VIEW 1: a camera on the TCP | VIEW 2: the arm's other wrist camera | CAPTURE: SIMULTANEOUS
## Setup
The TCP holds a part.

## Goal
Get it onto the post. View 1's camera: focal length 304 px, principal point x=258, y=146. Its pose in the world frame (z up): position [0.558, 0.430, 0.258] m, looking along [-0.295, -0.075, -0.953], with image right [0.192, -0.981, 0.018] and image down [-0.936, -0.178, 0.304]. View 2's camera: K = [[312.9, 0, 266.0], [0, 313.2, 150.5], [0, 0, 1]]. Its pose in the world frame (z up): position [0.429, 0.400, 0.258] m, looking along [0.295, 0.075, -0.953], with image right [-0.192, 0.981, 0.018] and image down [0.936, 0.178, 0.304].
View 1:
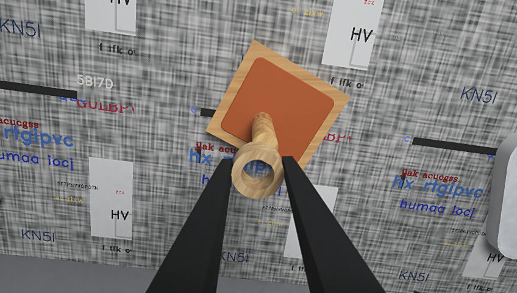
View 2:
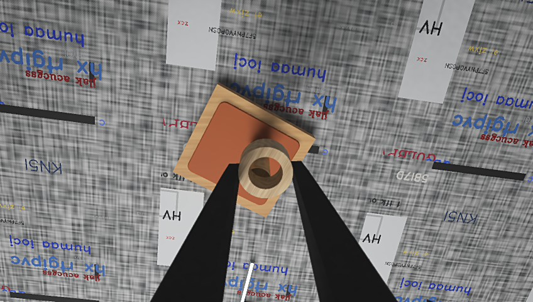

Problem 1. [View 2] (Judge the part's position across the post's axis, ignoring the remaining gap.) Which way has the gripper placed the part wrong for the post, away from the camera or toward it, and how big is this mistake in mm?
Toward the camera, 11.7 mm.

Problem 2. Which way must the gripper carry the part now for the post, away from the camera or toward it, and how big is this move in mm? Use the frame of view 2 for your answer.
Away from the camera, 11.7 mm.

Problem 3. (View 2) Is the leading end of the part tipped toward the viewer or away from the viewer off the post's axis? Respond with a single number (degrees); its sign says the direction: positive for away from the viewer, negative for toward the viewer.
0

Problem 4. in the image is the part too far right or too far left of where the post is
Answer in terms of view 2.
too far right

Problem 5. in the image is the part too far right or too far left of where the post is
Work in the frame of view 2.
too far right
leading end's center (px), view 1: x=257, y=164
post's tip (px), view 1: x=265, y=146
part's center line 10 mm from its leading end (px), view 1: x=257, y=170
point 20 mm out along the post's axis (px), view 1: x=266, y=157
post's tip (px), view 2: x=257, y=180
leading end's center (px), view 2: x=265, y=162
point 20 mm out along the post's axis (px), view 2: x=257, y=194
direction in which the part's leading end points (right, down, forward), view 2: [-0.02, -0.30, 0.95]
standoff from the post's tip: 0.2 mm
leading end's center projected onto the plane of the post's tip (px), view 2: x=265, y=162
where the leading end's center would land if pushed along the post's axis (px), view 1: x=257, y=164
